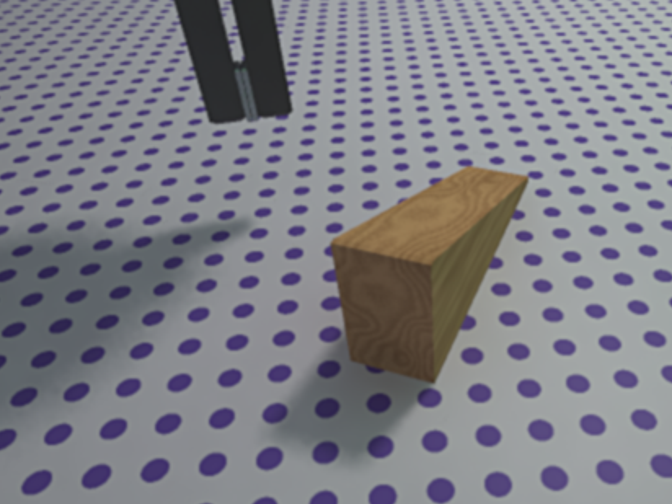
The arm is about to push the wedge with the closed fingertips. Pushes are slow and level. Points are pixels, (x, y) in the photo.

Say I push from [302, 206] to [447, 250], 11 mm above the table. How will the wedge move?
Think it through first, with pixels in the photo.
In the photo, it goes mostly right.
The center of mass is at [438, 250]. Projected to the push's height, it's at [438, 260].
The push's line passes above the center of mass.
Pushing right, above the center of mass, turns it clockwise.
Answer: It slides, and turns clockwise by about 30° (seen from above).
